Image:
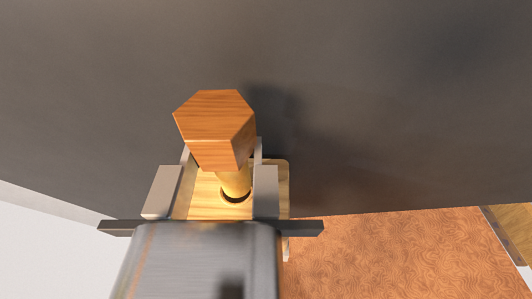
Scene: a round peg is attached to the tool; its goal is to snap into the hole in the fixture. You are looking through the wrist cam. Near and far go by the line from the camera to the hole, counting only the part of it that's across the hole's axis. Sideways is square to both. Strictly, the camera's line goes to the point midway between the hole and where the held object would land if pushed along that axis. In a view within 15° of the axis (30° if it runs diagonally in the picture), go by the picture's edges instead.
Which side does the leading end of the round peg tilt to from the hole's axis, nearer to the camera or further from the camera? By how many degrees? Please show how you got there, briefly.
If it were straight, the round peg would be seen about 30° from end-on
It's seen about 26° from end-on
Its back end leans 30 - 26 = 4° nearer to the camera, so its leading end points further from the camera
So: 4° further
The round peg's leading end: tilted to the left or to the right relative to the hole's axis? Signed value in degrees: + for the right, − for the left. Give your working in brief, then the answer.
Leading end at [237, 184]
50 mm back along its center line: [228, 159]
If it were straight, that would be at [227, 156]
The difference has a component of 0.4 px to the right
At about 1.2 px/mm, that's 0.4 / 1.2 = 0.3 mm
Its back end leans asin(0.3 / 50) = 0° that way
So: 0
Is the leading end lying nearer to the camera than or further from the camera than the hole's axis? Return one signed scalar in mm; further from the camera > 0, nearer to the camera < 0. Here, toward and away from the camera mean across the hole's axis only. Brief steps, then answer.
Leading end at [237, 184], hole at [236, 188]
Gap along the axis ≈ 1.2 mm
Pushed straight in, it lands at [237, 184]
Its miss has a component of 3.4 px further from the camera
Scale that way ≈ 0.83 px/mm
Offset = 3.4 / 0.83 = 4.1 mm
So: 4.1
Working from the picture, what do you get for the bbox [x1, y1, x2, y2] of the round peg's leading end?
[222, 171, 251, 197]
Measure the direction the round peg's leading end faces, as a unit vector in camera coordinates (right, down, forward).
[0.02, 0.55, 0.83]
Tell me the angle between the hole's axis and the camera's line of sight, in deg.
29
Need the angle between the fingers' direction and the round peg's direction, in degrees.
87
